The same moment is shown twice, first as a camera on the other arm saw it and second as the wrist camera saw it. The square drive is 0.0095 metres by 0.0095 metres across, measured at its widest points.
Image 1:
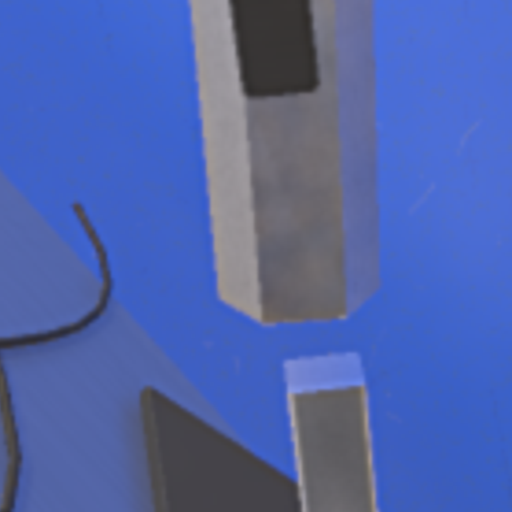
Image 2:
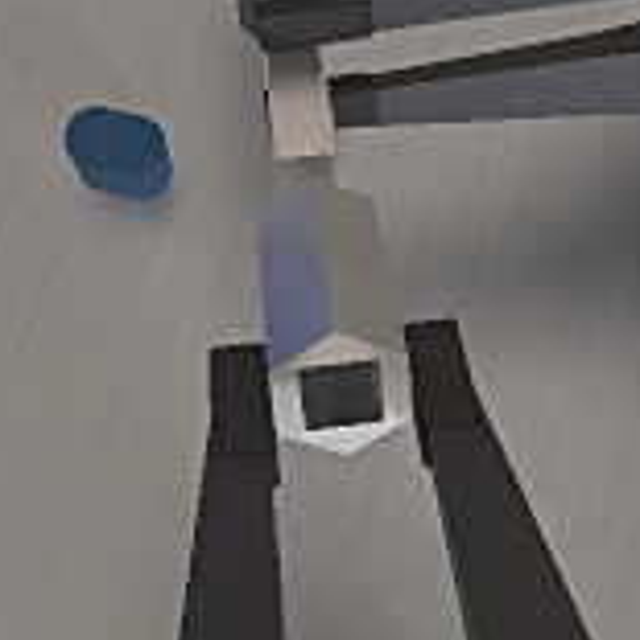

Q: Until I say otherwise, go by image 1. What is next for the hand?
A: Swing the grasped adapter's tail end 3.0° left, pivoting on its leading end. Move the grasped adapter 2 mm right. Then slide it straight on.
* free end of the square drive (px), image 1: (324, 372)
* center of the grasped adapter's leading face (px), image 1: (300, 295)
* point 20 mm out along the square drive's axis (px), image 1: (306, 214)
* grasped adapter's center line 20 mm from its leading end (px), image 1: (290, 124)
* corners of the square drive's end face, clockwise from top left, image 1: (283, 360), (358, 351), (366, 384), (287, 394)
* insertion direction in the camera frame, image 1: [0.07, 0.86, 0.51]
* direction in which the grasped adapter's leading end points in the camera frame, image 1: [0.02, 0.86, 0.51]
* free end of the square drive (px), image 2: (310, 182)
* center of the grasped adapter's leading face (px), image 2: (317, 232)
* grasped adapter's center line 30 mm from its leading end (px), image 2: (336, 361)
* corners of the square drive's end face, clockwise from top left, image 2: (275, 159), (340, 152), (344, 204), (281, 212)
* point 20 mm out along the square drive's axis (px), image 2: (322, 262)
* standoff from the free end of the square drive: 10 mm
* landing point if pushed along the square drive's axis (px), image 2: (311, 192)
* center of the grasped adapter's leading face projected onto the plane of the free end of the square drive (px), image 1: (309, 373)
